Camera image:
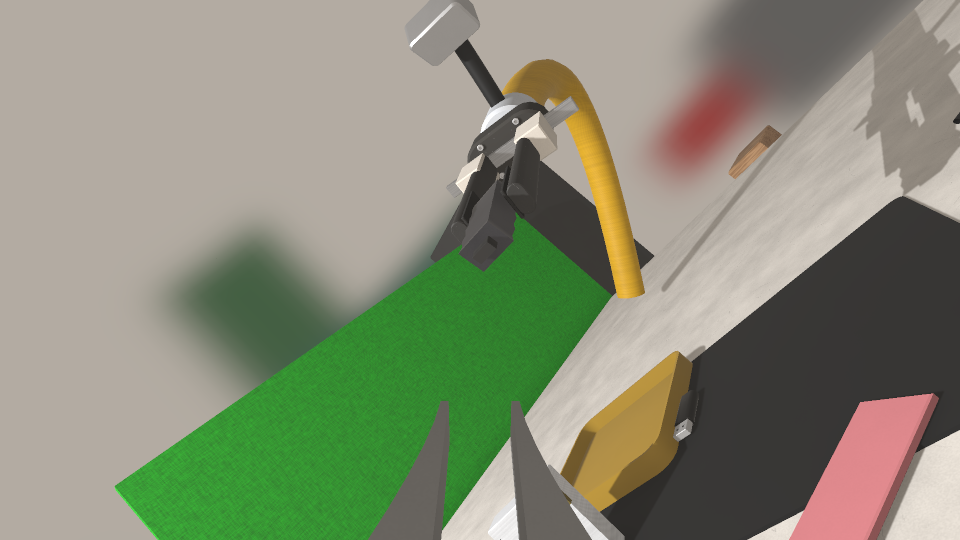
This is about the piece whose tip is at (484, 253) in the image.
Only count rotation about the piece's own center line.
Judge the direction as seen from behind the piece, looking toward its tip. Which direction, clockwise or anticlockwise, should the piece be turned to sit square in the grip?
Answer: anticlockwise
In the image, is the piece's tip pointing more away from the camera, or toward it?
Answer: toward
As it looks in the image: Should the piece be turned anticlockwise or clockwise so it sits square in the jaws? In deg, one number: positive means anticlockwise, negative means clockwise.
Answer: -14
